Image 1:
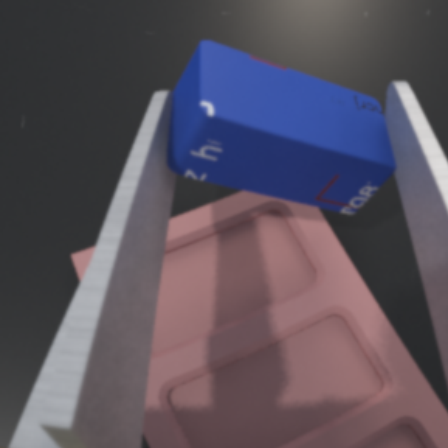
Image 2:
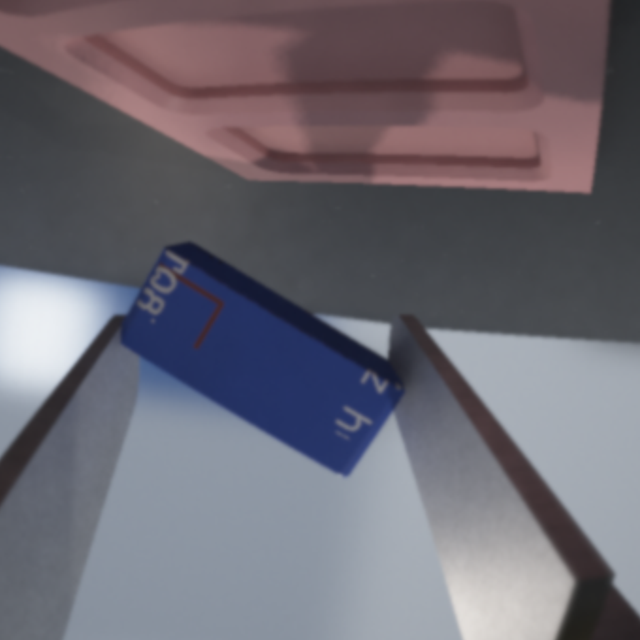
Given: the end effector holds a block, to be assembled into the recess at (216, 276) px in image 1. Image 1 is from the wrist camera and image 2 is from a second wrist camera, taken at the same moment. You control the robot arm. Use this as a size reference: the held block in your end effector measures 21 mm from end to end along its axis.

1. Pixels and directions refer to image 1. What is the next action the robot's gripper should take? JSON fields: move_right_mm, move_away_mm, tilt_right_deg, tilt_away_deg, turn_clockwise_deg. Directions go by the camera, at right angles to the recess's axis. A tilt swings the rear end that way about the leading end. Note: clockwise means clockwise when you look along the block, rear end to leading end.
{"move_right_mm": -10.1, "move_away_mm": -23.4, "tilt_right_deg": -22, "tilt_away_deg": -14, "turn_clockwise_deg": -24}

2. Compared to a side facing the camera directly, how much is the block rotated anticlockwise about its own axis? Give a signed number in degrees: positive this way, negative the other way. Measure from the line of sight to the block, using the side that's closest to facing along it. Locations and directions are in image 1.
32

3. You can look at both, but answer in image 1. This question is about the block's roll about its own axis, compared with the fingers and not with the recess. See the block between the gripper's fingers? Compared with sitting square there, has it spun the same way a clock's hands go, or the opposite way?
It has spun the opposite way to a clock's hands, by 6°.
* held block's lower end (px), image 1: (263, 158)
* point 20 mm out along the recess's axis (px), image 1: (215, 251)
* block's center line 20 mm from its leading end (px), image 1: (302, 106)
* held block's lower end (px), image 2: (289, 310)
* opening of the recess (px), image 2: (382, 154)
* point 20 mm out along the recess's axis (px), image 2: (370, 268)
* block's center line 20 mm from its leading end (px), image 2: (239, 392)
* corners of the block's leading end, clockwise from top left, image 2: (162, 245), (190, 239), (395, 363), (408, 393)
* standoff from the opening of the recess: 28.0 mm
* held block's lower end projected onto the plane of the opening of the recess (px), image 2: (306, 174)
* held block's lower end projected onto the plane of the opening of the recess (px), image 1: (256, 205)

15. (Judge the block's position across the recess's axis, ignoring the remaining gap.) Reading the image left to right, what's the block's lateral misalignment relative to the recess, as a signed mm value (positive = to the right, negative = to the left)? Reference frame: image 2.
-13.7 mm

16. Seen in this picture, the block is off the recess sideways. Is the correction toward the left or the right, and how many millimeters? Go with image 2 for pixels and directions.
Toward the right, 13.7 mm
